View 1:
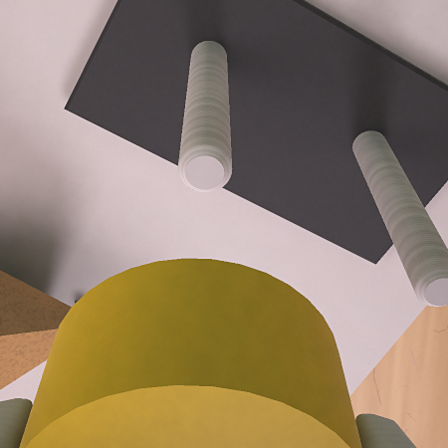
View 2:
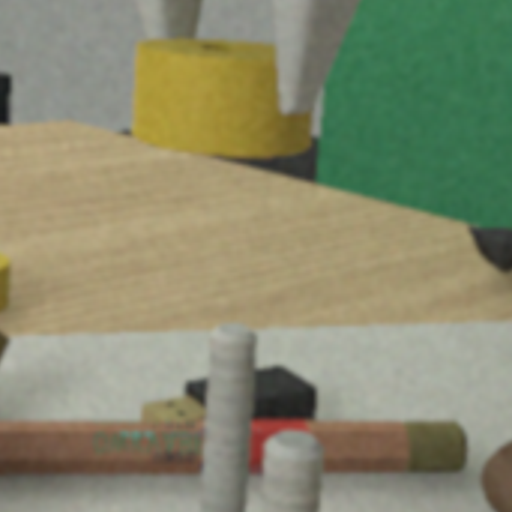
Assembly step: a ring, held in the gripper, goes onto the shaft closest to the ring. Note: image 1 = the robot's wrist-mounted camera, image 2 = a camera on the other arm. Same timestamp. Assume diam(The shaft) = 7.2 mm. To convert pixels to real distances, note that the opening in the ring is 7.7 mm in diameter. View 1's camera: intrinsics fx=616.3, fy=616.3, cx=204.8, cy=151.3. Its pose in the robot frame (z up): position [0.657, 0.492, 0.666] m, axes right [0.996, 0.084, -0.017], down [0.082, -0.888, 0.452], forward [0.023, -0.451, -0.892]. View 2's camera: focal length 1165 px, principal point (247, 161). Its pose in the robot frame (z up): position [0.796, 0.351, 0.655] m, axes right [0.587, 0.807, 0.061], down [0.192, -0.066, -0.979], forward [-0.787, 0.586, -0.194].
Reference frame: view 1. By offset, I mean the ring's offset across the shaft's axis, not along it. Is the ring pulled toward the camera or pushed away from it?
pushed

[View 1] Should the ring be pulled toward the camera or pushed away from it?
pulled

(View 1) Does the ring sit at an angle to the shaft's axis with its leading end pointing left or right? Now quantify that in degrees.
0°
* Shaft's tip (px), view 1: (204, 173)
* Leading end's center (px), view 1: (195, 372)
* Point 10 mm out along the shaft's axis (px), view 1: (203, 214)
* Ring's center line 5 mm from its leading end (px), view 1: (193, 418)
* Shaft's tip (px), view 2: (234, 328)
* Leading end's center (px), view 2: (221, 139)
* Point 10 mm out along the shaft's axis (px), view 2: (238, 266)
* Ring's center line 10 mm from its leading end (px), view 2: (225, 71)
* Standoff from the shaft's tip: 30 mm
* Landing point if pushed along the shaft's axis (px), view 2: (210, 333)
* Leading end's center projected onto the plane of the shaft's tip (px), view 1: (202, 201)

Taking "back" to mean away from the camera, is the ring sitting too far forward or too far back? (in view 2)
too far forward

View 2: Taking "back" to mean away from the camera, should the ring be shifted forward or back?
back
